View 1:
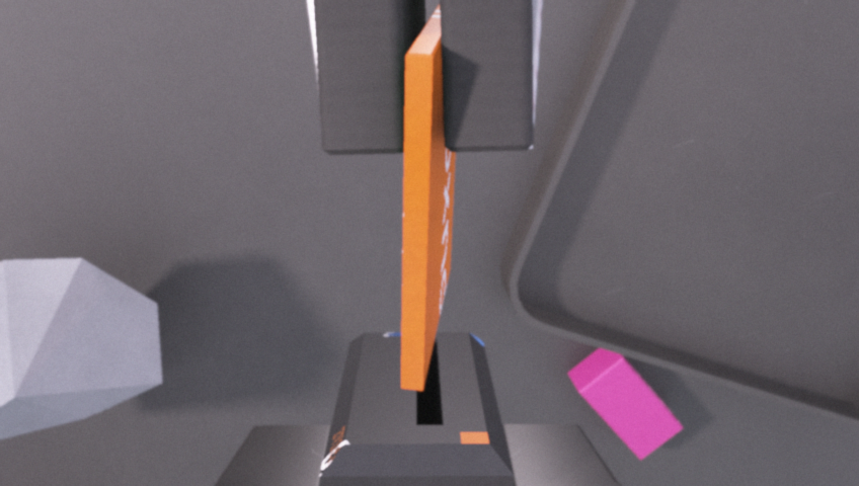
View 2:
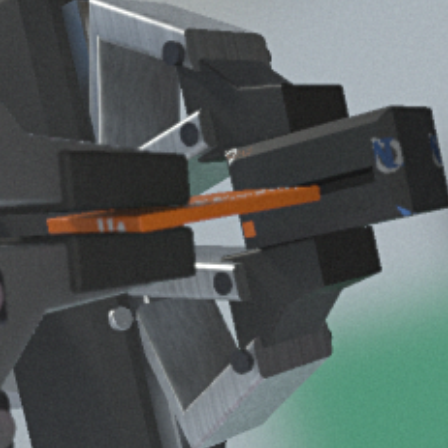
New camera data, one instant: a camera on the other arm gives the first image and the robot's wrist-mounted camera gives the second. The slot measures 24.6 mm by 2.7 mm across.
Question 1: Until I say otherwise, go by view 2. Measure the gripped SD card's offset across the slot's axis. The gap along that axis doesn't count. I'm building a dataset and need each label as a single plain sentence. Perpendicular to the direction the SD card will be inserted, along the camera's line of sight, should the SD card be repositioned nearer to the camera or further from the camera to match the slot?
It should be repositioned nearer to the camera.

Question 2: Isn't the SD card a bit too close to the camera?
No

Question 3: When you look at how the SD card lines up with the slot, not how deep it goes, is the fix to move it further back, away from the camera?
No

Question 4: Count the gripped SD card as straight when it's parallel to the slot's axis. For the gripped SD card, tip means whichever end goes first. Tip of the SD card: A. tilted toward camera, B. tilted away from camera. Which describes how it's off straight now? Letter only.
A

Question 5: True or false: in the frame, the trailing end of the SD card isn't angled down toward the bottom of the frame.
False

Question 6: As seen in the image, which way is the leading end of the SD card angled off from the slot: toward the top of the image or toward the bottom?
top

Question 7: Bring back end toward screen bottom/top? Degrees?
Toward screen top, 2.8°

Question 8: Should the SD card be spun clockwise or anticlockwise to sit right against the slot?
anticlockwise

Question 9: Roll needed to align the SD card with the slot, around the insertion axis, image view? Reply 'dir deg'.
ccw 8.2

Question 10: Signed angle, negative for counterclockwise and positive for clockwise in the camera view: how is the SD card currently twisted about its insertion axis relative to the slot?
8.2°
